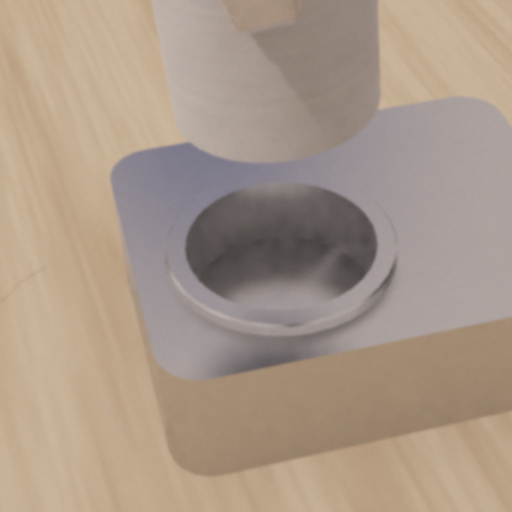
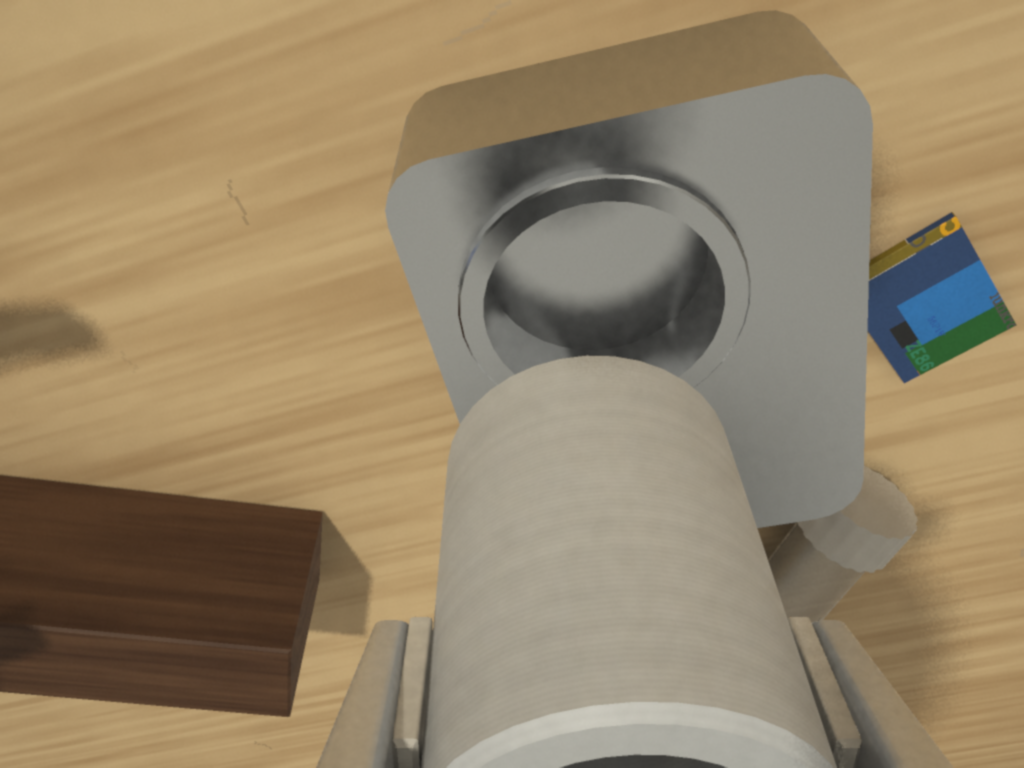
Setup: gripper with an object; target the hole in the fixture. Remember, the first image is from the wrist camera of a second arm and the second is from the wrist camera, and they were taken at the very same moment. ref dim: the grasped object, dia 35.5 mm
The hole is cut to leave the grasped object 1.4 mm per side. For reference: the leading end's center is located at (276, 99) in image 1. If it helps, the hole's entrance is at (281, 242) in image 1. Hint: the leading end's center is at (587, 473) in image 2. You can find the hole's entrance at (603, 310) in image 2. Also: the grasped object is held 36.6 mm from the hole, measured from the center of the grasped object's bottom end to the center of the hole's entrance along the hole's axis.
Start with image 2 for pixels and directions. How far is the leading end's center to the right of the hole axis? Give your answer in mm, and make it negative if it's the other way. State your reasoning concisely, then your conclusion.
Leading end at (587, 473), hole at (603, 310)
Gap along the axis ≈ 36.6 mm
Pushed straight in, it lands at (572, 310)
Its miss has a component of 31.0 px left
Scale that way ≈ 6.31 px/mm
Offset = 31.0 / 6.31 = 4.9 mm
Answer: -4.9
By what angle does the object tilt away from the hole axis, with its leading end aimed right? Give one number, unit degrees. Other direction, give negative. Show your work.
Leading end at (587, 473)
30 mm back along its center line: (610, 673)
If it were straight, that would be at (607, 686)
The difference has a component of 4.9 px right
At about 10.13 px/mm, that's 4.9 / 10.13 = 0.5 mm
Its rear end leans asin(0.5 / 30) = 1° that way, so its leading end points left
Answer: -1
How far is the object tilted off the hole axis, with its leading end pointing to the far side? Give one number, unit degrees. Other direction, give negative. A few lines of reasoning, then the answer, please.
If it were straight, the object would be seen about 45° from end-on
It's seen about 41° from end-on
Its rear end leans 45 - 41 = 4° to the near side, so its leading end points to the far side
Answer: 4
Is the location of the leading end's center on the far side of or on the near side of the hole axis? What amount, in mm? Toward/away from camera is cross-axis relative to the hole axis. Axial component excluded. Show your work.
Image 2: leading end at (587, 473), hole at (603, 310)
Image 1: leading end at (276, 99), hole at (281, 242)
Let g be the gap along the axis, d the offset away from image 2's camera, and s the offset to the right in image 2
s ≈ -4.9 mm
In image 2 it looks 20.0 mm out along the axis: 0.57 g + 0.82 d + 0.03 s = 20.0
In image 1 it looks -0.1 mm across the axis (right is positive): 0.99 d - 0.16 s = -0.1
Solving: g = 36.6 mm, d = -0.9 mm
Answer: Near side, 0.9 mm
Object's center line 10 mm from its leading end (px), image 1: (270, 46)
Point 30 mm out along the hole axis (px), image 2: (621, 438)
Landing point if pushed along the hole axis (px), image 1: (281, 259)
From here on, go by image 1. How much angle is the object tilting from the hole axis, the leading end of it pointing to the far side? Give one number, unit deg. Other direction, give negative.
0
